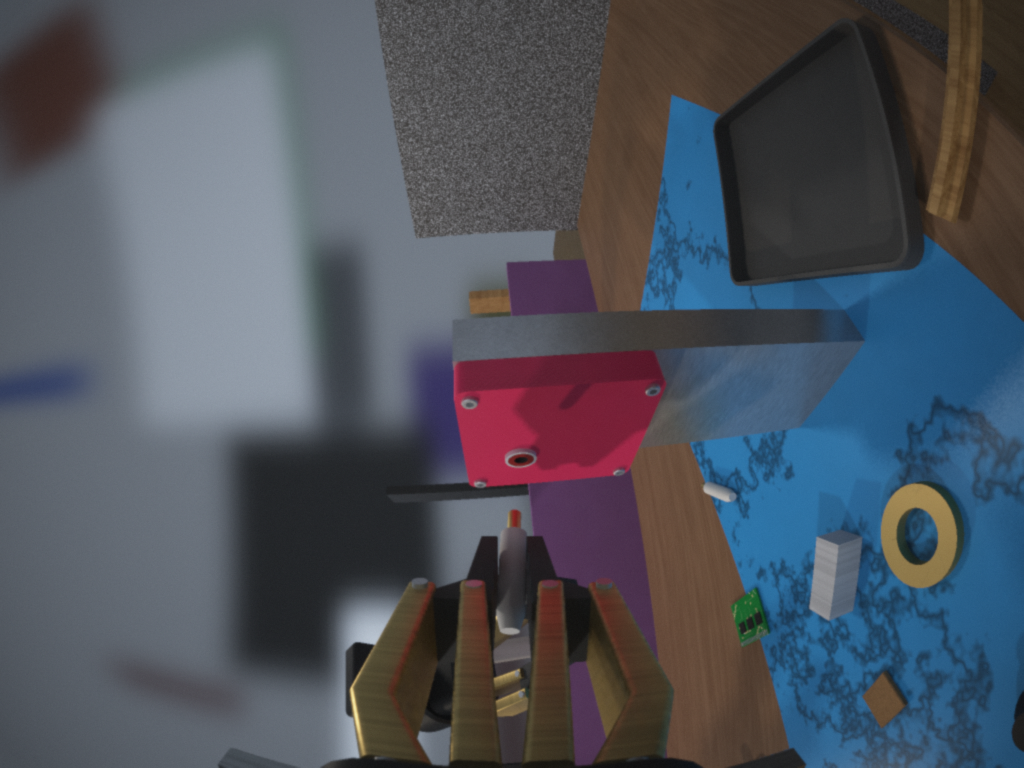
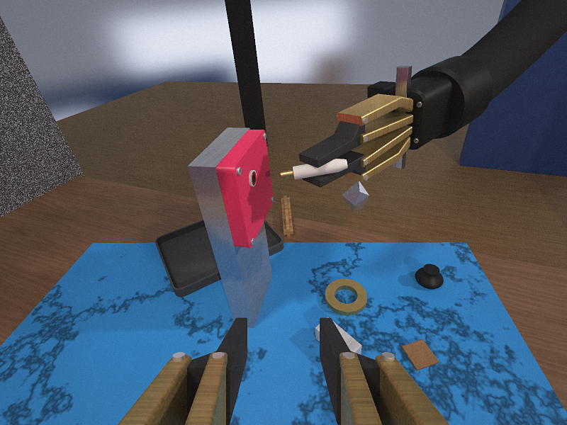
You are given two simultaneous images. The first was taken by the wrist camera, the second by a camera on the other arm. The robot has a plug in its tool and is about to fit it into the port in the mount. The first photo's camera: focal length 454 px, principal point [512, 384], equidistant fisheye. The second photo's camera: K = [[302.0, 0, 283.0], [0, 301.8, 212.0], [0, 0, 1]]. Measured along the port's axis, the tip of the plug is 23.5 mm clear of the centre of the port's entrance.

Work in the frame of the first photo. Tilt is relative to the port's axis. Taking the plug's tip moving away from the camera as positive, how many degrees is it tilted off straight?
14°
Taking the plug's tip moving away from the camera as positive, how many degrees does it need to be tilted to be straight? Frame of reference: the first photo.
-14°
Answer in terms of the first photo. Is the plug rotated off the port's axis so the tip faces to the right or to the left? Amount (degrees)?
right, 6°
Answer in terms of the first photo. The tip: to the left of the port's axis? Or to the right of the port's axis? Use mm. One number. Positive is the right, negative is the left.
-4.8
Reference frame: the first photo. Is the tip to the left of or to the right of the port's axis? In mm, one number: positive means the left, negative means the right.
4.8
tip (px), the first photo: [514, 511]
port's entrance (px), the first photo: [520, 460]
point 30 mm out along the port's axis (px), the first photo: [527, 524]
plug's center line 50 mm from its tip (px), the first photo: [510, 624]
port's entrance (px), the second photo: [253, 178]
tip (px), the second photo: [280, 175]
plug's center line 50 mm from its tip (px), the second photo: [343, 164]
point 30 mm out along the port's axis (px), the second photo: [289, 180]
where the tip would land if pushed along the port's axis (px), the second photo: [252, 174]
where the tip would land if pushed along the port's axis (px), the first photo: [510, 462]
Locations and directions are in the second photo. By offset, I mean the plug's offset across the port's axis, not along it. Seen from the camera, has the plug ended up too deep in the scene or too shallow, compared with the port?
Too shallow
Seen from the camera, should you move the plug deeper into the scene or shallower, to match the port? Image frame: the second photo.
Deeper
